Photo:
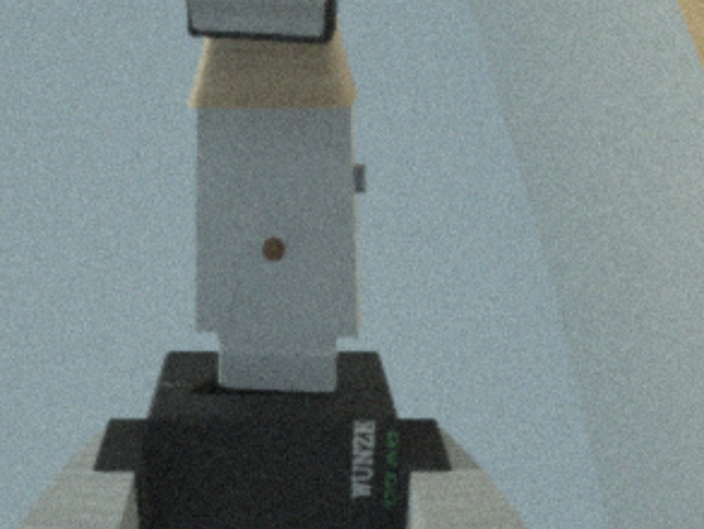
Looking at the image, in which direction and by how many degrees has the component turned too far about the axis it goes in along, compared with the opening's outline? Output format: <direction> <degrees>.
clockwise 9
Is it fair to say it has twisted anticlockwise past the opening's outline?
No
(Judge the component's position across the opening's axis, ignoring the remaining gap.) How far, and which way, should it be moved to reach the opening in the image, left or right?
5 mm left
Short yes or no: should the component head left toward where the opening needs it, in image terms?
Yes
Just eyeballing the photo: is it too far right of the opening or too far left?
It's too far right.
